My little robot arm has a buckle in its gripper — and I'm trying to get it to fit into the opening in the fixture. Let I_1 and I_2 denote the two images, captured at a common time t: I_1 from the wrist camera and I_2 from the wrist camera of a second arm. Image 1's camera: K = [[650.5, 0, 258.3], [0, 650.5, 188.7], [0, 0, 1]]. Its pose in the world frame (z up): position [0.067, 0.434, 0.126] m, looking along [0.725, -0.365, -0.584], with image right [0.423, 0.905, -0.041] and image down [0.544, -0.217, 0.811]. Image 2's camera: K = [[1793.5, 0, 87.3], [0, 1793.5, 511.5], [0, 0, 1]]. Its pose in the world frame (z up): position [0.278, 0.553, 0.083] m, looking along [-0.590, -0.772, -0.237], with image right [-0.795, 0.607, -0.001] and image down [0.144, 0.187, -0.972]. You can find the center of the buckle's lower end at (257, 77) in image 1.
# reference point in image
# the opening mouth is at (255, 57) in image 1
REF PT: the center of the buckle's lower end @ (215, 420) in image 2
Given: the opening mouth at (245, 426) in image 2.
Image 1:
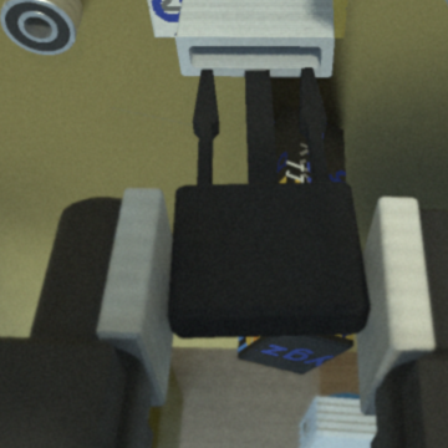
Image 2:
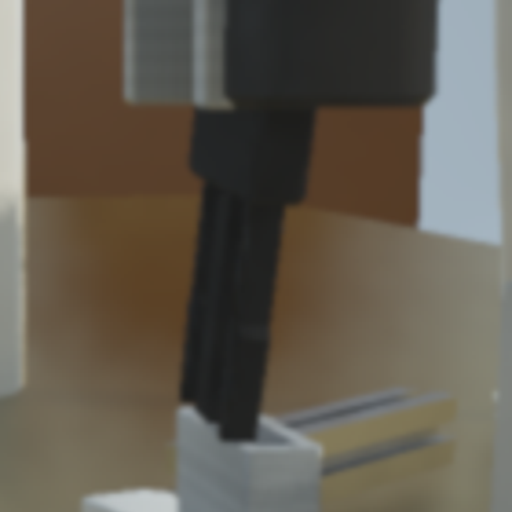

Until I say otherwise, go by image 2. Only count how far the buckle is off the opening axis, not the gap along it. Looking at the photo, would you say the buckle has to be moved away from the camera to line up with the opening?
Yes

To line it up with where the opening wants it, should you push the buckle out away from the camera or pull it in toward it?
Push out

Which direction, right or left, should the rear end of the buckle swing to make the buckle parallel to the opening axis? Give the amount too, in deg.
6° left

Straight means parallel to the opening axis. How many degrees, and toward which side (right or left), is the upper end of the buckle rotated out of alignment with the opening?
6° to the right

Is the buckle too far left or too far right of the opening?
left

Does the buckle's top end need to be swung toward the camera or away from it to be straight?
The top end needs to be swung away from the camera.

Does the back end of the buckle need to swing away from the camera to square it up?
Yes

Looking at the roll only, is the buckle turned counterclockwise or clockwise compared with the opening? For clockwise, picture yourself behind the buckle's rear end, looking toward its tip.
Clockwise
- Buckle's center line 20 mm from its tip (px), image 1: (261, 160)
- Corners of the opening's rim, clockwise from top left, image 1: (187, 45), (322, 46), (320, 68), (191, 67)
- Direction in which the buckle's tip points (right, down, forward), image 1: [-0.03, -0.76, 0.65]
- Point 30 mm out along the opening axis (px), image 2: (251, 170)
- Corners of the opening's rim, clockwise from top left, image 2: (196, 410), (235, 409), (300, 444), (257, 446)
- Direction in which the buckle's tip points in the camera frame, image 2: [-0.09, 0.95, 0.29]
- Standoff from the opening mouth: 1 mm
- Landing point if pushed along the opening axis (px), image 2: (215, 428)
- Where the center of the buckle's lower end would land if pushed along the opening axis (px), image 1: (257, 73)

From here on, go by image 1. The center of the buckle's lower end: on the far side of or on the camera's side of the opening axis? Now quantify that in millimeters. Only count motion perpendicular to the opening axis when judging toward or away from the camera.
4 mm to the far side

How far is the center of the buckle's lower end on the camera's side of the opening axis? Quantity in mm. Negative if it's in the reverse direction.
-4

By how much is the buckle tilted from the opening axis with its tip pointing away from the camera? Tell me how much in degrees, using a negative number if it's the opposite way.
5

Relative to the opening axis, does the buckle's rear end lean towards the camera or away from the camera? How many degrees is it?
5° towards
